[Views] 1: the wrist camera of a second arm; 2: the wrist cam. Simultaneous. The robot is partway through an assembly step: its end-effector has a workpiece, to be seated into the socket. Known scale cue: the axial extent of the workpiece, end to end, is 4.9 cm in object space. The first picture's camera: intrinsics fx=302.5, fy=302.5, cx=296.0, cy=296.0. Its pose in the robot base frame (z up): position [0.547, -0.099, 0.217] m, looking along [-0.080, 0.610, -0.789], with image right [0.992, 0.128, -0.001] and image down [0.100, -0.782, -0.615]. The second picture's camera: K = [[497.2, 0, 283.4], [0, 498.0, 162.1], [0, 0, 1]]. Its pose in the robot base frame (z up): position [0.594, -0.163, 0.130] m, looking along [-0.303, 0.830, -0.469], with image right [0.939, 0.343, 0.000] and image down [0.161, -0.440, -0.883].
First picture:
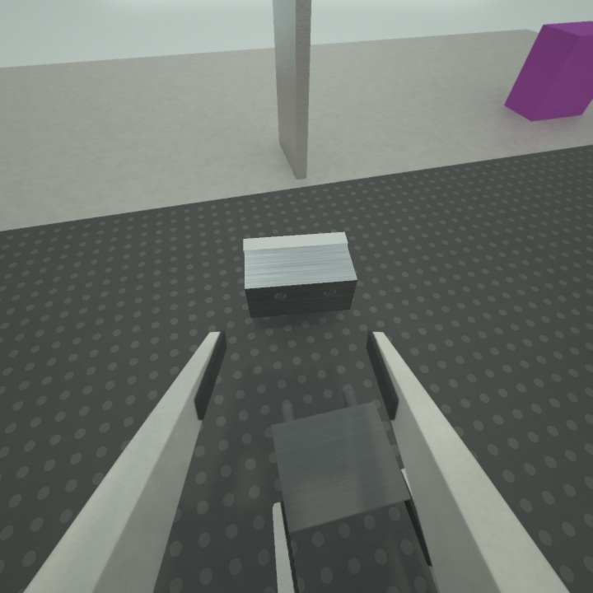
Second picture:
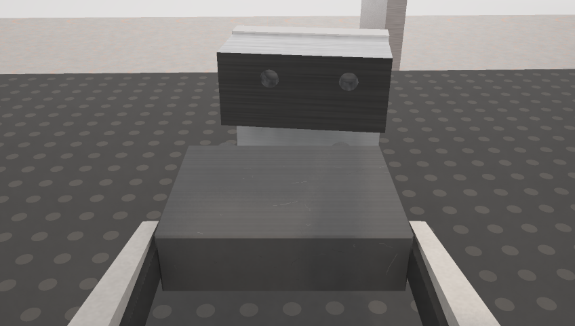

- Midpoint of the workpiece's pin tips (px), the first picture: (317, 397)
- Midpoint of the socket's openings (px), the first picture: (305, 294)
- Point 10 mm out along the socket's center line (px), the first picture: (307, 306)
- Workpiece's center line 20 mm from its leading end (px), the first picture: (328, 439)
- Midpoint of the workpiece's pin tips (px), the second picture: (283, 152)
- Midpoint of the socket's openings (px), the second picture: (308, 80)
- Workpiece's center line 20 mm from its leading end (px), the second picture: (283, 188)
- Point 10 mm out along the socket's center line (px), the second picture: (306, 88)
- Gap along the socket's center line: 67.2 mm
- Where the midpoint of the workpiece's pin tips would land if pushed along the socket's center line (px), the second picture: (303, 77)
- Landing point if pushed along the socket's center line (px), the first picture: (302, 293)
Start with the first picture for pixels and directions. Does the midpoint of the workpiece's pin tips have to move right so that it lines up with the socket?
Yes
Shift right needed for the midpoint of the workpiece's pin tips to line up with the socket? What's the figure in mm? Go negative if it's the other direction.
+1.8
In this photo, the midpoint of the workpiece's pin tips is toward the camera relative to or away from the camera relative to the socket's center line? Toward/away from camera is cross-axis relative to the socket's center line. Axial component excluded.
Toward
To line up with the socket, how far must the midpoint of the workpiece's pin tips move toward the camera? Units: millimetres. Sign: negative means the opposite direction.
-1.3
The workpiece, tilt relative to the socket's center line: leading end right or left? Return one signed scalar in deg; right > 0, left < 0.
-7
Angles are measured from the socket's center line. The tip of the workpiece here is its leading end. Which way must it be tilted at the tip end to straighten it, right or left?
right
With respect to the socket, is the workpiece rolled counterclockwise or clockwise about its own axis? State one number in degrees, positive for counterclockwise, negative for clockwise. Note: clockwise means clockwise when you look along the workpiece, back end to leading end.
0
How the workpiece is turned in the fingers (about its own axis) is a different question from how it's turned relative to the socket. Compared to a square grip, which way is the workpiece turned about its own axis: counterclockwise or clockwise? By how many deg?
0°
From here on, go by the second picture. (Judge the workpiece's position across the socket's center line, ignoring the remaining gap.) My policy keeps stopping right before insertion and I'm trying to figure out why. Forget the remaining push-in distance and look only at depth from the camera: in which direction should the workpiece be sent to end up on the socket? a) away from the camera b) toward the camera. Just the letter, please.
a
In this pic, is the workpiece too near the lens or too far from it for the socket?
Too near
